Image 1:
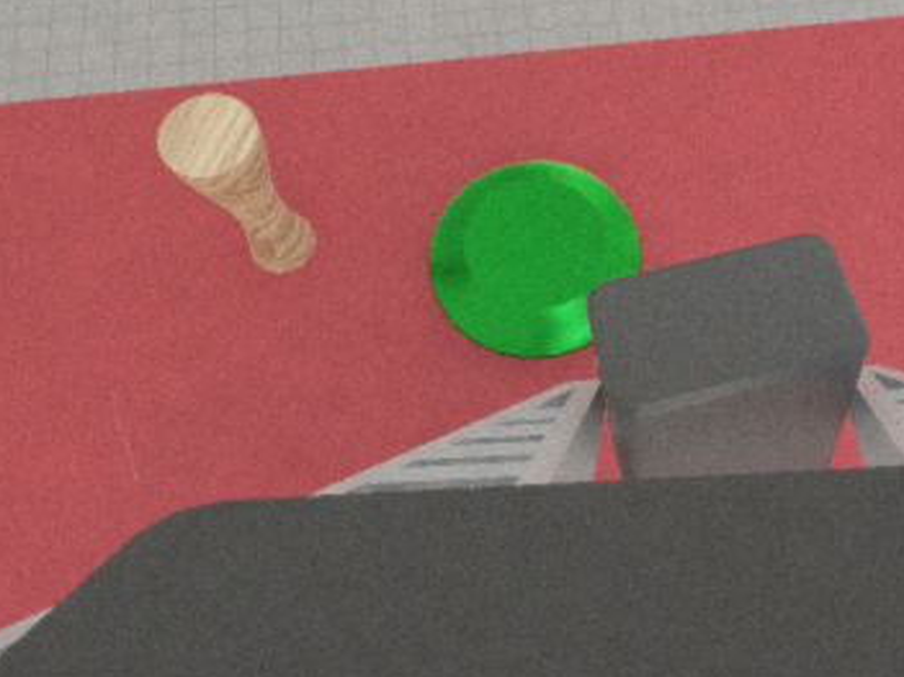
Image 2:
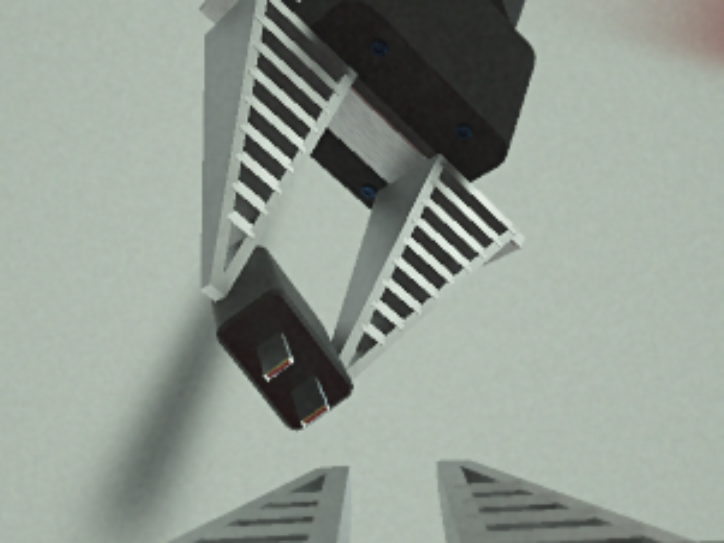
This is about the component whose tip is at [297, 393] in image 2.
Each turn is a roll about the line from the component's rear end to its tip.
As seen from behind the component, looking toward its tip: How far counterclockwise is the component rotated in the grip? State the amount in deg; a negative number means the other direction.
13

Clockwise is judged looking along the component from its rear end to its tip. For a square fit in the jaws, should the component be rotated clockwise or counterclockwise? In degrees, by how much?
Clockwise, 13°
